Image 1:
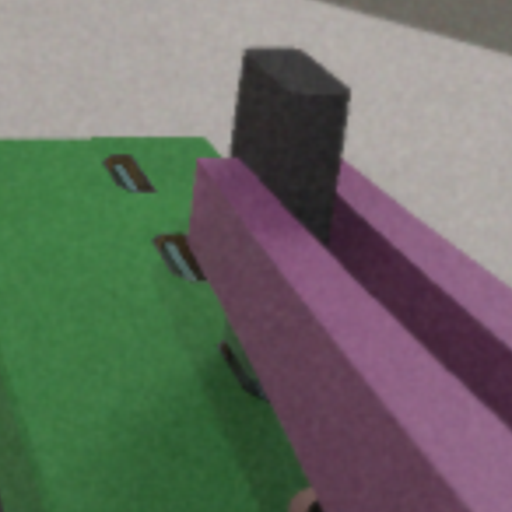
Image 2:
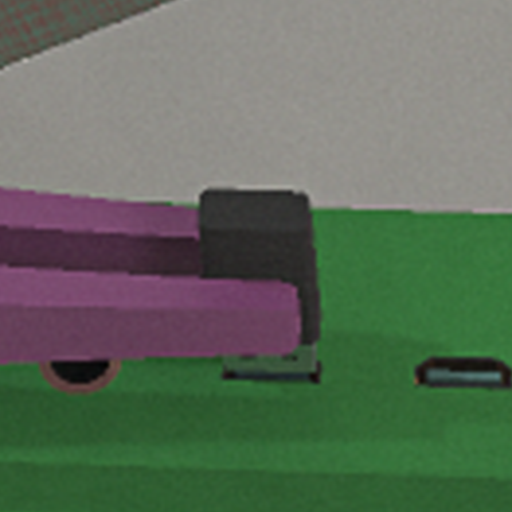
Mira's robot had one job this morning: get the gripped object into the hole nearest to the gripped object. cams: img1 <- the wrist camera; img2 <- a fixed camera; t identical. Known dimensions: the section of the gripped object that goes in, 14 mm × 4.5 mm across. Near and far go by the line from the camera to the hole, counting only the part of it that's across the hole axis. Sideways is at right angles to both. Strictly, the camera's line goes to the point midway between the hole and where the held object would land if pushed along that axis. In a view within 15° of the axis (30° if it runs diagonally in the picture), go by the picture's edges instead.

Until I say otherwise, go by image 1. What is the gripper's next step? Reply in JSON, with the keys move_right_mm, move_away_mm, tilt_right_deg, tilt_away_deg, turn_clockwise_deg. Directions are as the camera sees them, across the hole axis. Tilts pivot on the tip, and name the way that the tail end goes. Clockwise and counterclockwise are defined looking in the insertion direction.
{"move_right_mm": 0.1, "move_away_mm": 0.1, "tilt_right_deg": 0, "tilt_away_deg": 0, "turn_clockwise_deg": 0}
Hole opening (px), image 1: [253, 367]
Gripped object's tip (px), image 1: [254, 358]
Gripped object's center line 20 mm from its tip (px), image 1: [275, 210]
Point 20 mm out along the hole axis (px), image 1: [273, 221]
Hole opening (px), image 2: [272, 366]
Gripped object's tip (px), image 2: [271, 360]
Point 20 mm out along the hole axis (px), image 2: [262, 288]
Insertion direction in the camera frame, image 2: [0.00, 0.43, 0.90]
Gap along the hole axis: 1 mm
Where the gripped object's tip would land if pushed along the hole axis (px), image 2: [272, 365]
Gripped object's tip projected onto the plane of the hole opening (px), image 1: [252, 368]
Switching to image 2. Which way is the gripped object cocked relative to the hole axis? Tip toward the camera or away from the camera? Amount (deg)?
0 deg
